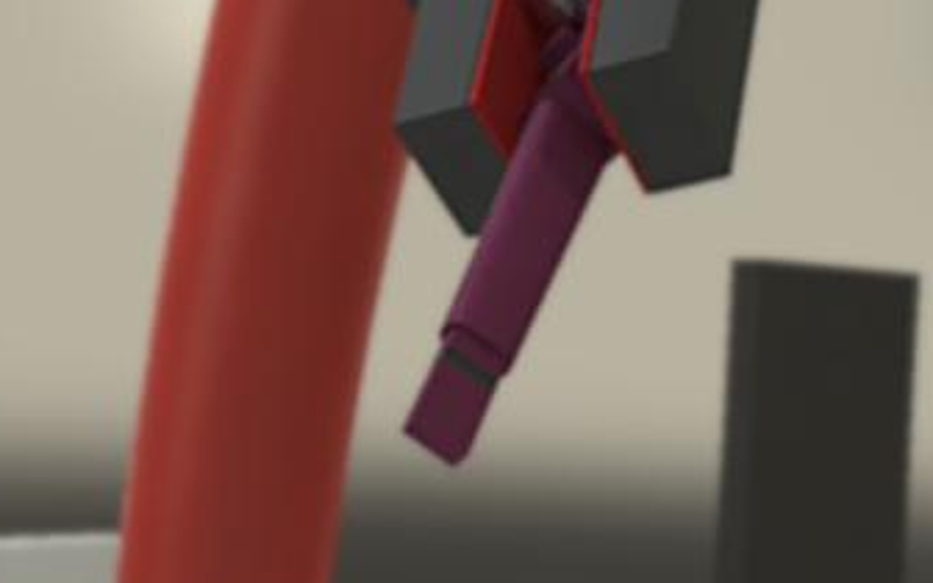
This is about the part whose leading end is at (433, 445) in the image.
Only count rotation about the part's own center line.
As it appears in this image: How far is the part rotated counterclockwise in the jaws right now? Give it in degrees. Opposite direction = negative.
30
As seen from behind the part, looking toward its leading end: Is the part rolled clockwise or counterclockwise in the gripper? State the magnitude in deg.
clockwise, 30°
